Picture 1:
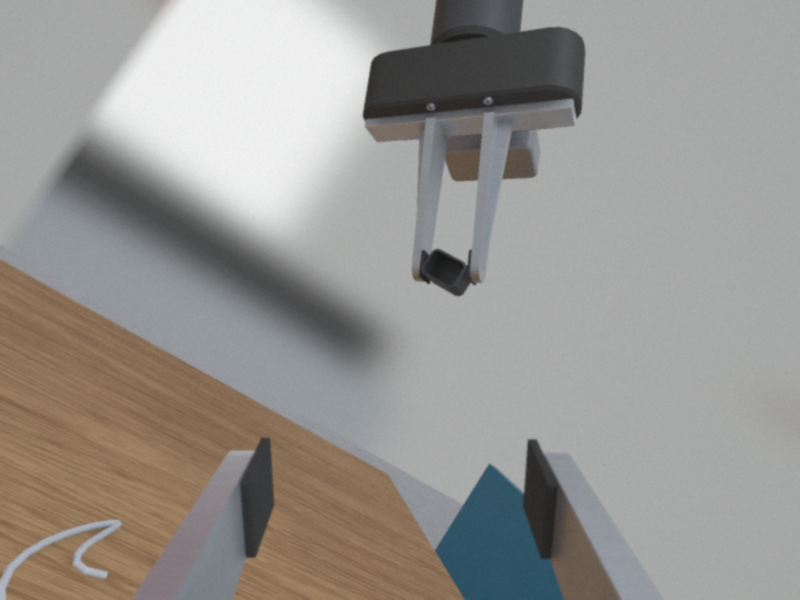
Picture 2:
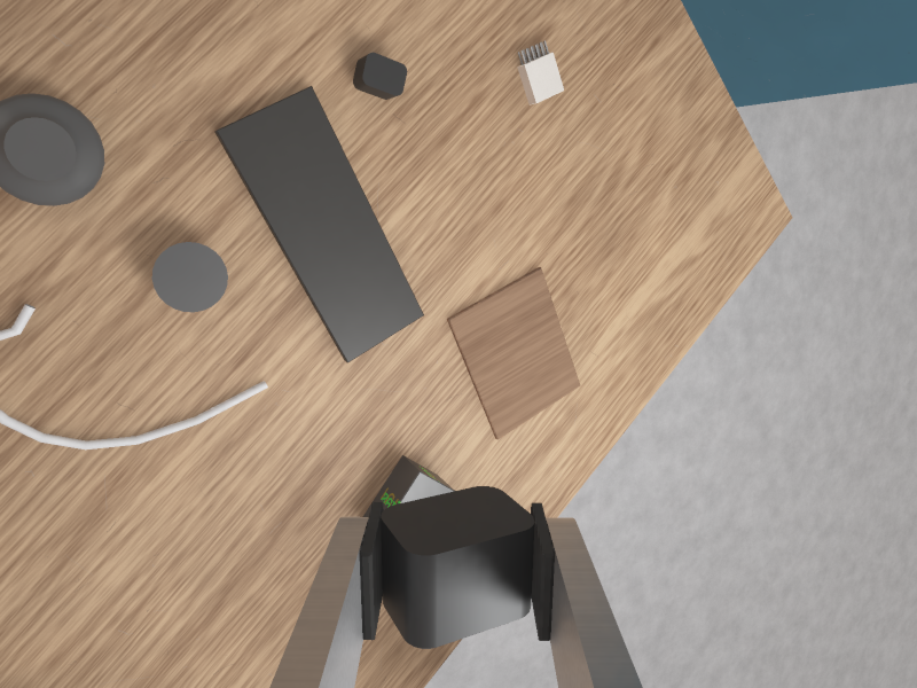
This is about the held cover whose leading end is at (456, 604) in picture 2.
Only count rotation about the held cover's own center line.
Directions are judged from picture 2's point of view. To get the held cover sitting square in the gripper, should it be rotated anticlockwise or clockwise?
clockwise

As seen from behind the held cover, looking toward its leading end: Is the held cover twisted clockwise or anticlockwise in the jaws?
anticlockwise

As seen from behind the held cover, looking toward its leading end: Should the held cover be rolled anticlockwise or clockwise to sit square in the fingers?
clockwise

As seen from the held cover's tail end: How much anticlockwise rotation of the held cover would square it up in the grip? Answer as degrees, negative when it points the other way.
-27
